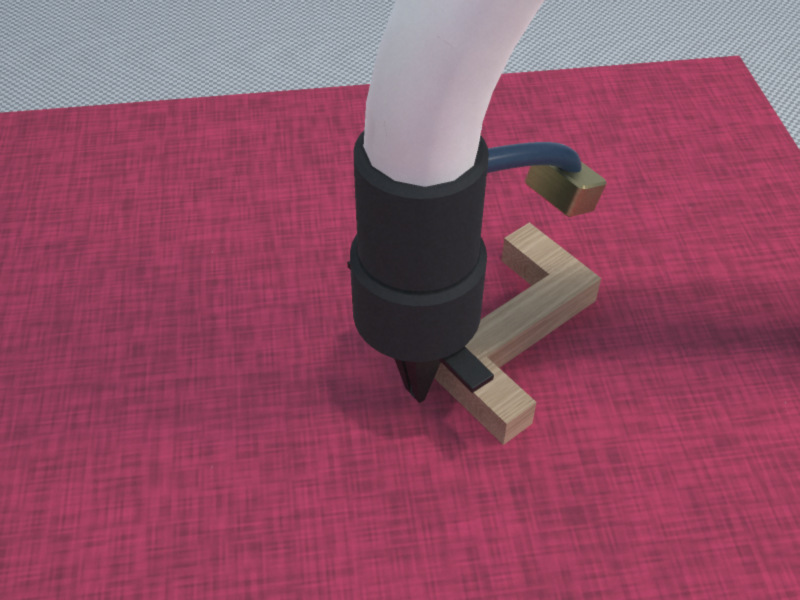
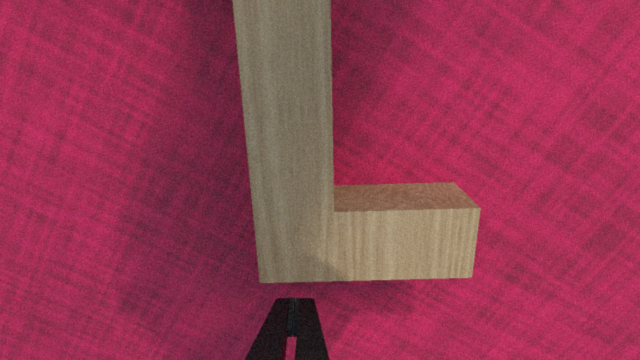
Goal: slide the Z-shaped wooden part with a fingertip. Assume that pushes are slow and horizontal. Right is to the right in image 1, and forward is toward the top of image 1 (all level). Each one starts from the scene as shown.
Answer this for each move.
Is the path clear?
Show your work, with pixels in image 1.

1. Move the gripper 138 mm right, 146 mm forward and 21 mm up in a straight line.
Path of the gripper's tip: (414, 395) to (586, 230)
Height above the table: 6 mm to 27 mm
After 19 mm, a finger hits the Z-shaped wooden part at (431, 351).
Answer: No.

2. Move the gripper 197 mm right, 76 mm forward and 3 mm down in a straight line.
Path of the gripper's tip: (414, 395) to (668, 316)
Height above the table: 6 mm to 3 mm
After 19 mm, a finger hits the Z-shaped wooden part at (437, 357).
Answer: No.

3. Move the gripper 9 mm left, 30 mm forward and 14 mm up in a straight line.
Path of the gripper's tip: (414, 395) to (402, 349)
Height above the table: 6 mm to 21 mm
Nothing is in the way.
Answer: Yes.

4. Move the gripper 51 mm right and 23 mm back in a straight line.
Path of the gripper's tip: (414, 395) to (488, 422)
Height above the table: 6 mm to 6 mm
After 40 mm, a finger hits the Z-shaped wooden part at (464, 383).
Answer: No.
